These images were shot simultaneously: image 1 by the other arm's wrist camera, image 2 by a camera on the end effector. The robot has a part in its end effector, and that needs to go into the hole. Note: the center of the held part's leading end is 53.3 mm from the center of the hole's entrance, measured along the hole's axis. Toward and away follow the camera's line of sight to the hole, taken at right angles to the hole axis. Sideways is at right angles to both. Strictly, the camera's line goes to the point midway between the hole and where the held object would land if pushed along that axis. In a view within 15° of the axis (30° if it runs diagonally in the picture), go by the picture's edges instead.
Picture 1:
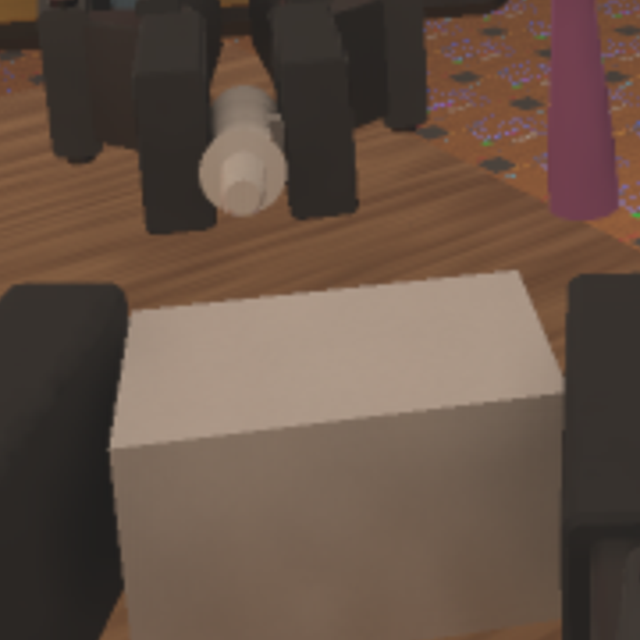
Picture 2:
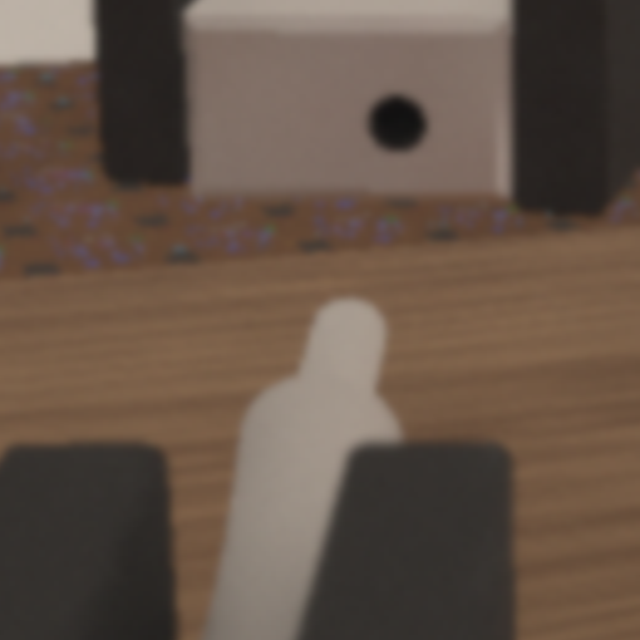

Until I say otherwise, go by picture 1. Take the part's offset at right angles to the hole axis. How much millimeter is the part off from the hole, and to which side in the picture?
3 mm to the left
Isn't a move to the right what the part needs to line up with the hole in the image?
Yes
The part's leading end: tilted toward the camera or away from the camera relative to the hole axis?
Toward
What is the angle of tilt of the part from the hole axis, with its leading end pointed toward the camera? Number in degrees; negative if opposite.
9.4
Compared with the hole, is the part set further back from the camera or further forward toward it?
Further back
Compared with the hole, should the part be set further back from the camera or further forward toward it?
Further forward
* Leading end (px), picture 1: (242, 197)
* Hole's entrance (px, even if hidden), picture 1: (278, 404)
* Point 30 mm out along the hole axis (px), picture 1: (271, 266)
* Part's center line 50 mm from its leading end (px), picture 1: (244, 131)
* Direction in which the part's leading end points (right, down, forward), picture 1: [0.23, 0.09, -0.97]
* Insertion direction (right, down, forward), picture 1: [0.22, 0.26, -0.94]
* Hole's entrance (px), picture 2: (397, 123)
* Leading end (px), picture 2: (351, 322)
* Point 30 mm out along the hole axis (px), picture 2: (354, 217)
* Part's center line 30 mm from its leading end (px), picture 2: (290, 566)
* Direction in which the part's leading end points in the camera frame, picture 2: [0.01, -0.40, 0.92]
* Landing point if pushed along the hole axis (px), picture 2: (427, 131)
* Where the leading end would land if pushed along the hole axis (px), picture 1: (242, 417)
